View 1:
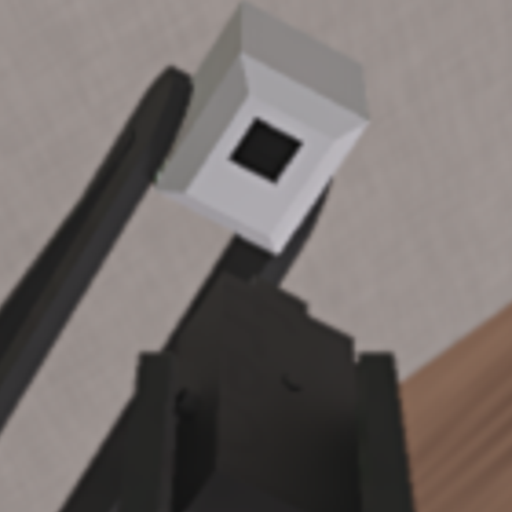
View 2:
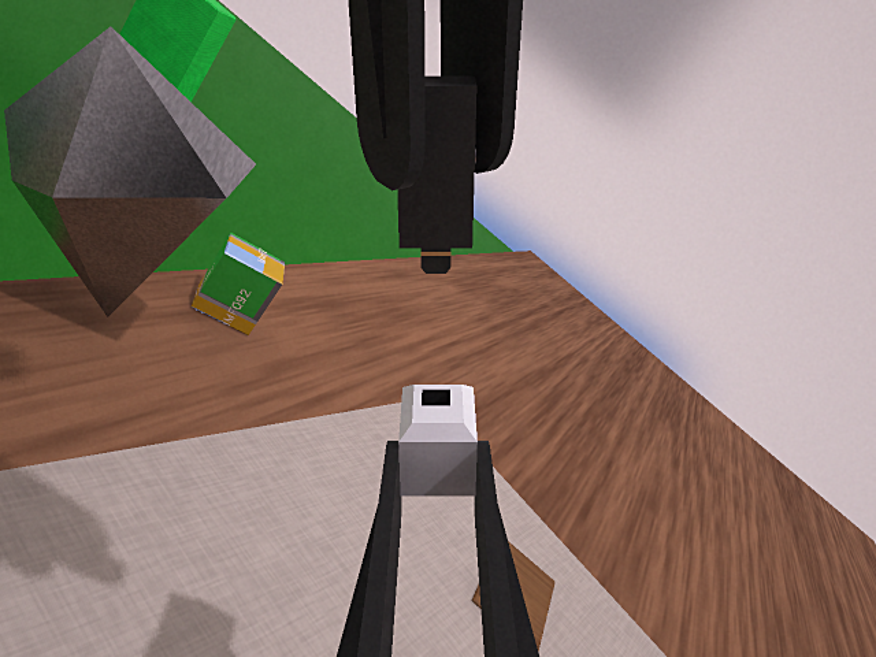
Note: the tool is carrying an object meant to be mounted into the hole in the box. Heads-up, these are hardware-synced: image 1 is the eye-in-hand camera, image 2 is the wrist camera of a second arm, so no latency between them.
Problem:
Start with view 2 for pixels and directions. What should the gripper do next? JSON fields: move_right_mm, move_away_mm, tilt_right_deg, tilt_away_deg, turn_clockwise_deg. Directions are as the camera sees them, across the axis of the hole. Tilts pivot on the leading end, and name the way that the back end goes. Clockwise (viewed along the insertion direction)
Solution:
{"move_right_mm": 0.0, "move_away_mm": 0.0, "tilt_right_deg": 0, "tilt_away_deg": 0, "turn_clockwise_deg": 0}
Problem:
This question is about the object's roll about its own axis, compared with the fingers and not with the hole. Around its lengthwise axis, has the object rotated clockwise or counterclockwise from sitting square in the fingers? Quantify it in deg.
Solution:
clockwise, 31 deg
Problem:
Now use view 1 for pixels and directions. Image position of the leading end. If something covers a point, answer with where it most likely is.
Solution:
(266, 301)
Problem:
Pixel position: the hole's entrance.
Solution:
(265, 151)
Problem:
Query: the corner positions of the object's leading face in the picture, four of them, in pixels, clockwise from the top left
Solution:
(258, 276), (295, 295), (273, 327), (236, 308)
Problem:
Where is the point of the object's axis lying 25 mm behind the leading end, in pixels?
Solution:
(266, 482)
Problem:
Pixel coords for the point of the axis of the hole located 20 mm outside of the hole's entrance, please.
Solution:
(265, 254)
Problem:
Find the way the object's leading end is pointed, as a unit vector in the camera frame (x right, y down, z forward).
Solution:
[0.02, -0.43, 0.90]
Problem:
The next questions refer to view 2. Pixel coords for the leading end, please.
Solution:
(435, 268)
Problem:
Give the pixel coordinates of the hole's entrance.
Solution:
(435, 397)
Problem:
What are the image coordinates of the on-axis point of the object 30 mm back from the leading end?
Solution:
(435, 94)
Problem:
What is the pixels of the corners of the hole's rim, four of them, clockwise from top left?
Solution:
(422, 389), (449, 389), (450, 406), (421, 406)
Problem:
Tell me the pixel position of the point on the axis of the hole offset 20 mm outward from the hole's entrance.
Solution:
(435, 308)
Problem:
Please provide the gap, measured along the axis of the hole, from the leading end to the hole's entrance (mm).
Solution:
28.1 mm
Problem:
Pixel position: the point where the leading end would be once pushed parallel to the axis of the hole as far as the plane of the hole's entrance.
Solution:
(436, 397)
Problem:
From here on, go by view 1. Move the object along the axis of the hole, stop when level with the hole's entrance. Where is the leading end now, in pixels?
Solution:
(266, 150)
